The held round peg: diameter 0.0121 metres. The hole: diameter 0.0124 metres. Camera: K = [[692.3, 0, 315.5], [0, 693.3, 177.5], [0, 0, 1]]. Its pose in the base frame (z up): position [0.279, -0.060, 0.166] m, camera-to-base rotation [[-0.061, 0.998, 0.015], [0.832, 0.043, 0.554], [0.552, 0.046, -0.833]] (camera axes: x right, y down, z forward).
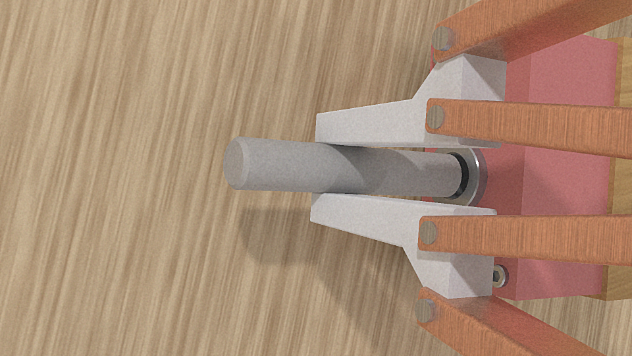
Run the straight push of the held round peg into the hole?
Yes. It's lined up and straight, so guide it straight in.
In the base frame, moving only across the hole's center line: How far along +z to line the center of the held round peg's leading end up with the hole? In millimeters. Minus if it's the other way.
0
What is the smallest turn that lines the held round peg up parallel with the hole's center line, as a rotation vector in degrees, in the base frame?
[0, 0, 0]
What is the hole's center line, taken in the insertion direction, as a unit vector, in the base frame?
[0.00, 1.00, 0.00]
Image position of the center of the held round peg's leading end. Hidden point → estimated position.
(448, 175)
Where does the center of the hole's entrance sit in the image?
(451, 175)
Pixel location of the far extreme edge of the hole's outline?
(436, 174)
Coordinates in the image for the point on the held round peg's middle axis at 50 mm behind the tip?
(296, 166)
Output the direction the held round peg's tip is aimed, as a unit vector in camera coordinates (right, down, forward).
[0.83, 0.04, 0.55]
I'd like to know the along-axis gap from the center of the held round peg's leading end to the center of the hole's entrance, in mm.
1 mm
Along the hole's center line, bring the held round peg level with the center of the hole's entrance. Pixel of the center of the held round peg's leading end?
(451, 175)
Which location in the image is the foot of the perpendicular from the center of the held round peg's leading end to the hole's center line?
(448, 175)
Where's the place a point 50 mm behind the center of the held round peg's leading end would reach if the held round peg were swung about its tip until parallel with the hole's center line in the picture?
(296, 166)
